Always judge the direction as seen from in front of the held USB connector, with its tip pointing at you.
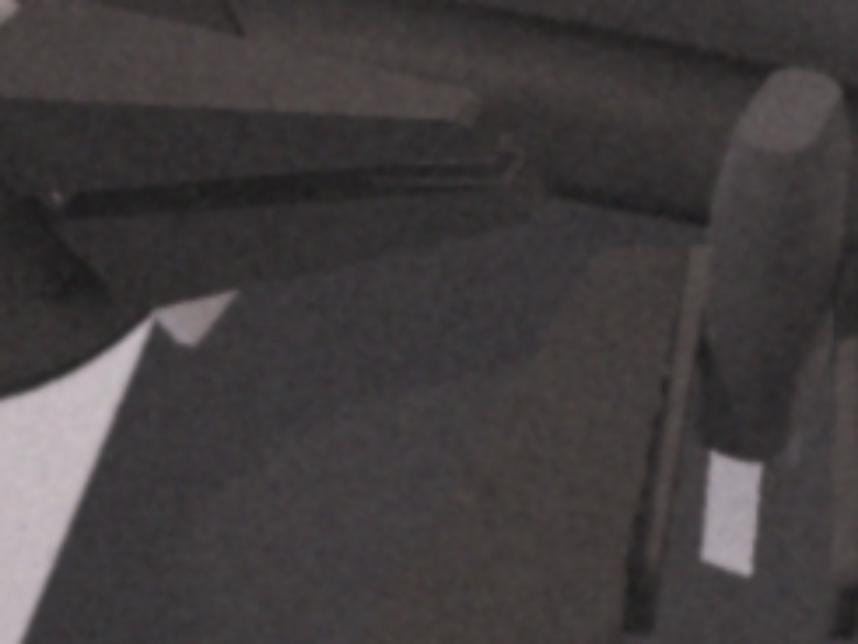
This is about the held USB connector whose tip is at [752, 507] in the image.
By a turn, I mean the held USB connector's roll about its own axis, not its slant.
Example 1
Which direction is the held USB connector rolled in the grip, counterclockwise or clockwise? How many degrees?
Counterclockwise, 18°
